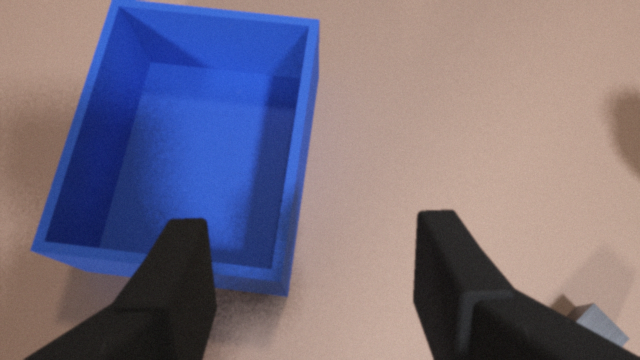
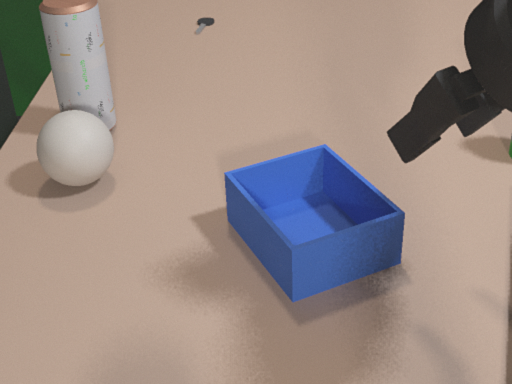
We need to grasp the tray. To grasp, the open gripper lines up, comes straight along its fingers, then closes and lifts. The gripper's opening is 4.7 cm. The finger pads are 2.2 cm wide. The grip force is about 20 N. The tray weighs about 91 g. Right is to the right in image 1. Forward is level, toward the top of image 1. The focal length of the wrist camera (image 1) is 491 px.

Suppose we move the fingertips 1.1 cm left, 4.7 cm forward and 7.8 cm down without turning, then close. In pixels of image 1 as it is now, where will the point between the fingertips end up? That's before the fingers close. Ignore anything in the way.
[289, 183]

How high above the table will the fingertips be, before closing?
3.2 cm

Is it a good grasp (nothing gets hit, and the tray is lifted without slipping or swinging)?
Yes.

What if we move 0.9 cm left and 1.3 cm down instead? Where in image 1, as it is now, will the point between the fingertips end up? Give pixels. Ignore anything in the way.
[278, 271]

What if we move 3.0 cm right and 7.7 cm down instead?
[392, 298]
